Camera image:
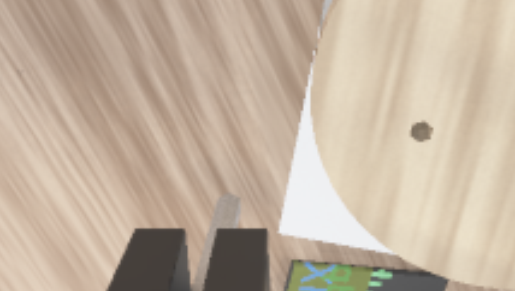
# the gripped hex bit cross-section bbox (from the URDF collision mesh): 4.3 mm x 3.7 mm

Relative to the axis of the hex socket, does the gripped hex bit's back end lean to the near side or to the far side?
Near side
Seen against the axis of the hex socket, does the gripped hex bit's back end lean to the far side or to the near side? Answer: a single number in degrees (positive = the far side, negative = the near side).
-11
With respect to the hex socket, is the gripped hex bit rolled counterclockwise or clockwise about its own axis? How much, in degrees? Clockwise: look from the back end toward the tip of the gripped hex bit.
Hard to tell from this view: somewhere between 8 deg clockwise and 20 deg counterclockwise. I'd look again from closer, or from another side.
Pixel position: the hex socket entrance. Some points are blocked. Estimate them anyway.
(421, 131)
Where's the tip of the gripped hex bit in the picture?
(229, 203)
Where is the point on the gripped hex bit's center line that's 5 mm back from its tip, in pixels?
(226, 214)
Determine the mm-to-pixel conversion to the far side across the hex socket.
4.8
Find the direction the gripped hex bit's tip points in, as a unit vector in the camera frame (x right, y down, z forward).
[-0.02, -0.39, 0.92]
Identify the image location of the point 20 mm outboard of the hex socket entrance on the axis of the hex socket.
(425, 185)
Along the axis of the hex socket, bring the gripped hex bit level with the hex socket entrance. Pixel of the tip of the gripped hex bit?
(247, 121)
